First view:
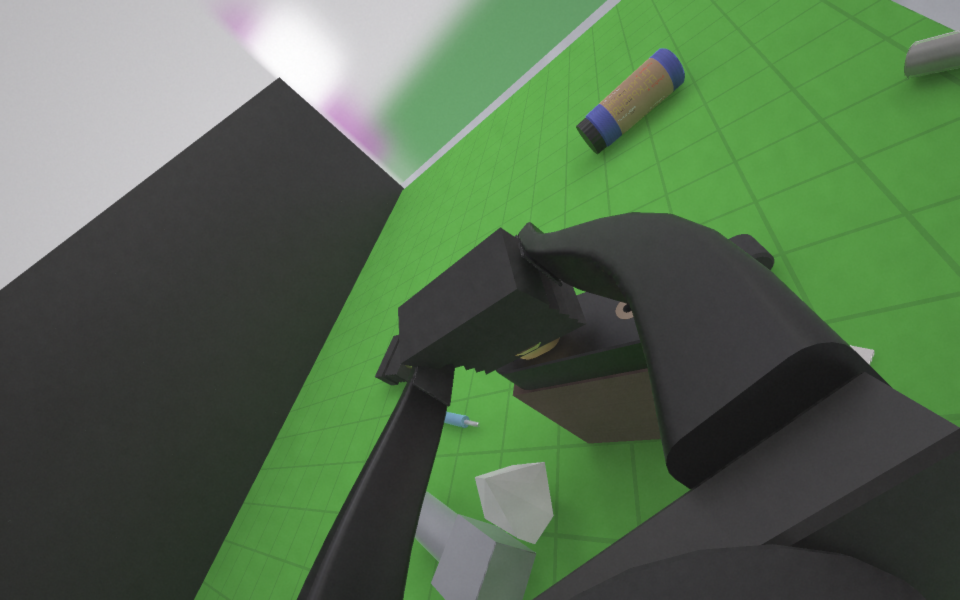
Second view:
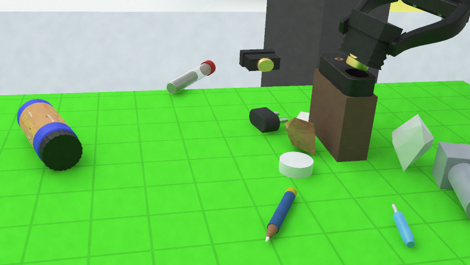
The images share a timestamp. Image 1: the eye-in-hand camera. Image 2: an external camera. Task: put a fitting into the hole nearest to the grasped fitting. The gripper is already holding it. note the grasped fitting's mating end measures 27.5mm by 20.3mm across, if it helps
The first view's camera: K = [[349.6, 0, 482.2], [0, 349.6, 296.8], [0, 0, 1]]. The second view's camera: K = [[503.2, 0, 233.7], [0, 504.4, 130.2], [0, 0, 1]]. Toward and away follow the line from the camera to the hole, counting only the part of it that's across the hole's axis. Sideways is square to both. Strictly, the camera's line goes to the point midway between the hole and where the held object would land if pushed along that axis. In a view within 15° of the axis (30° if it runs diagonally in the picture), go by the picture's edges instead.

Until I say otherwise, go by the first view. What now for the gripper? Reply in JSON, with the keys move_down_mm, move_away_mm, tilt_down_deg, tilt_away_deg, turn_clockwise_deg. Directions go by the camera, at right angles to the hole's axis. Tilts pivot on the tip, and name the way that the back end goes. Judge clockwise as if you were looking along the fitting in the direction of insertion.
{"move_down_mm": 5.0, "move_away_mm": 9.1, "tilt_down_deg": -11, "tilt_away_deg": 12, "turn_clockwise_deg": 11}

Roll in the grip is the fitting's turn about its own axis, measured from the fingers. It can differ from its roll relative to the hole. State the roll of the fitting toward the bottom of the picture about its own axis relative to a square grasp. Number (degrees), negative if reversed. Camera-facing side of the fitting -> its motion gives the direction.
19
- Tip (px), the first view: (537, 334)
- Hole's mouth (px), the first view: (525, 339)
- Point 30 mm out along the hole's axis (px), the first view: (484, 306)
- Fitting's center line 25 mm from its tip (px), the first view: (501, 321)
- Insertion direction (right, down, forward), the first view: [0.67, 0.54, 0.51]
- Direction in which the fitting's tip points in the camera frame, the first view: [0.68, 0.30, 0.67]
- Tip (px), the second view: (356, 66)
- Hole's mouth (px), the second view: (357, 73)
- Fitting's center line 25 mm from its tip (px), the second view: (365, 45)
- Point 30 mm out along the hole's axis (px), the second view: (361, 46)
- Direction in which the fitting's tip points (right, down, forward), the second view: [-0.32, 0.88, 0.34]
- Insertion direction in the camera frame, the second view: [-0.05, 0.90, 0.42]
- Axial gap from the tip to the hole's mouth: 3.9 mm
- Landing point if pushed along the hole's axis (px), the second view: (355, 70)
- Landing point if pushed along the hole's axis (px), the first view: (541, 338)

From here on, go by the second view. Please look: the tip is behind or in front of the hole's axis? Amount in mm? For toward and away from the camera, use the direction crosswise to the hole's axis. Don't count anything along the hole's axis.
Behind, 10.2 mm

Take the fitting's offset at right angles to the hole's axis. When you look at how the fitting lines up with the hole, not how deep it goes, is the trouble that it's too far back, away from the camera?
Yes

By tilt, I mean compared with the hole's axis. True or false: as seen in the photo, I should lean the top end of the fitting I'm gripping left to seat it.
True

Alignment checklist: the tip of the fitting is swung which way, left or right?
left
